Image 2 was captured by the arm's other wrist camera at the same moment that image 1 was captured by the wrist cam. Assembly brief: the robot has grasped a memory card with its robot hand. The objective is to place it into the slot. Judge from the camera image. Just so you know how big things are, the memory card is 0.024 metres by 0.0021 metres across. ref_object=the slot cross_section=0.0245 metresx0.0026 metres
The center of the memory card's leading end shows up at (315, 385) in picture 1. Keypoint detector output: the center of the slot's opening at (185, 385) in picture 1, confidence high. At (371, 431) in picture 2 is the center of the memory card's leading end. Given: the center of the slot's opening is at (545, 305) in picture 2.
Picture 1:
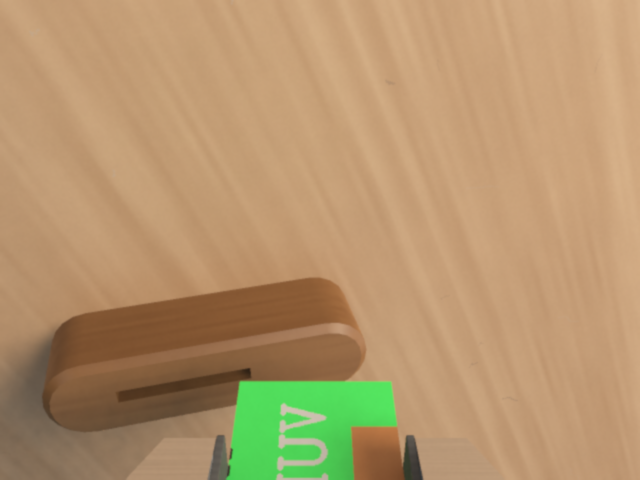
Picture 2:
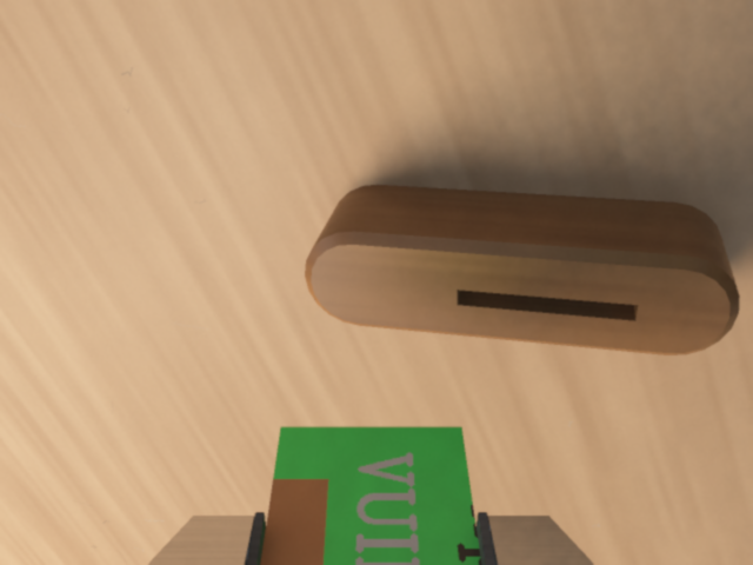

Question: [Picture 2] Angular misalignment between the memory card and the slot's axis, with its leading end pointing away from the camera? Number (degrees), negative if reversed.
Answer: 2
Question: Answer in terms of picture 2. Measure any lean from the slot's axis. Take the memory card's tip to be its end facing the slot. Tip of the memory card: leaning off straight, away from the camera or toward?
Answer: Away
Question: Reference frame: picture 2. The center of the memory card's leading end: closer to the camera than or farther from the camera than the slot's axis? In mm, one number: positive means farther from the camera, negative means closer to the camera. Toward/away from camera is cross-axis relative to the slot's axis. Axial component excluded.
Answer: 13.7
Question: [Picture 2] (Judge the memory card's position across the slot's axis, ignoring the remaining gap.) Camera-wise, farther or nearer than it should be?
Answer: Farther
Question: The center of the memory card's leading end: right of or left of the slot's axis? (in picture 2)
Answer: left
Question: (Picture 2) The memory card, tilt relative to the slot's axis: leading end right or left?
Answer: left
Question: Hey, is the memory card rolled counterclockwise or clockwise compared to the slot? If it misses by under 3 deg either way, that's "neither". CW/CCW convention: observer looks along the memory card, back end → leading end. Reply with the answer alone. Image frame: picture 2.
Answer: neither
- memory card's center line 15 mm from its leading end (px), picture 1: (315, 460)
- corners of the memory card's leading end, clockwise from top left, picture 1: (240, 380), (391, 380), (390, 390), (240, 390)
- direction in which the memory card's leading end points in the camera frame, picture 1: [0.00, -0.52, 0.85]
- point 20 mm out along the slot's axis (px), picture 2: (538, 397)
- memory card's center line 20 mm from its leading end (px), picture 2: (371, 554)
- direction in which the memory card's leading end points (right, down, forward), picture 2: [0.00, -0.52, 0.85]
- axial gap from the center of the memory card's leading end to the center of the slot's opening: 17.7 mm
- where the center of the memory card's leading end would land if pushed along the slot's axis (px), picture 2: (396, 352)
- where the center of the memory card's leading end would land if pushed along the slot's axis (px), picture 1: (294, 319)
